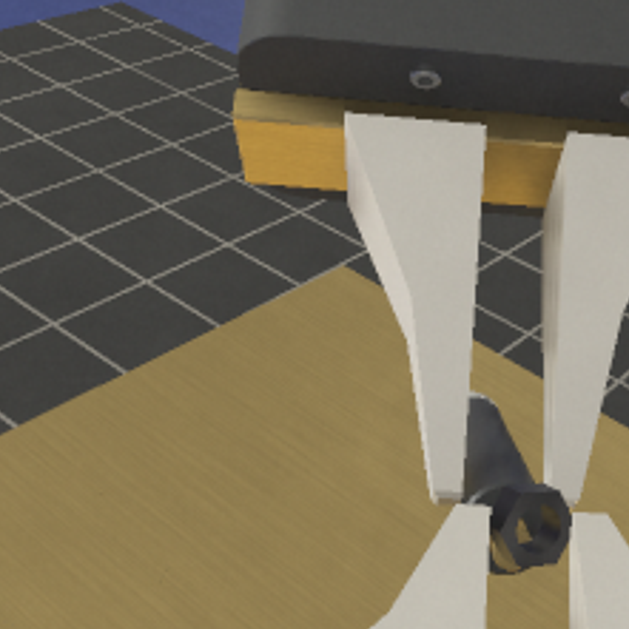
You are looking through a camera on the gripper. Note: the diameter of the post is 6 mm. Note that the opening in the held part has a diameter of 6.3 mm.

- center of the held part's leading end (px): (521, 519)
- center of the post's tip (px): (512, 550)
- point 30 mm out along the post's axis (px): (536, 622)
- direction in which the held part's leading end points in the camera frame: [-0.42, -0.06, 0.91]
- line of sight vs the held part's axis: 30°
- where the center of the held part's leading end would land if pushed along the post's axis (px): (517, 508)
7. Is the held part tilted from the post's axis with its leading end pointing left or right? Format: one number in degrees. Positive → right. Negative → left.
-19
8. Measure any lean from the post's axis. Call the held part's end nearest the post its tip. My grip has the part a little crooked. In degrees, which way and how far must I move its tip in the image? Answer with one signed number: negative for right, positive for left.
-19°
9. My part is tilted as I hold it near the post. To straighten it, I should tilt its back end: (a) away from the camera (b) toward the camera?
b
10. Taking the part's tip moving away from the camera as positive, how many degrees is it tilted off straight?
-8°
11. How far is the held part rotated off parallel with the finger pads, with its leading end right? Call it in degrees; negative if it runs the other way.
-25
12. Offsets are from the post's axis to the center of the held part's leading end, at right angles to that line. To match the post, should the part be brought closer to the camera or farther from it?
Farther
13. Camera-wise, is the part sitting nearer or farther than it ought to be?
nearer
